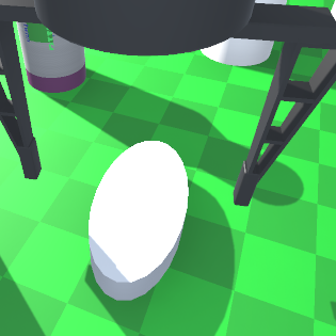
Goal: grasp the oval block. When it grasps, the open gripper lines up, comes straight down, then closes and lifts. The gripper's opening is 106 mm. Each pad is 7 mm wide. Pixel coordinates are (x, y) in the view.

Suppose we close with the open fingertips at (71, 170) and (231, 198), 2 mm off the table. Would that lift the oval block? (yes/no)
yes
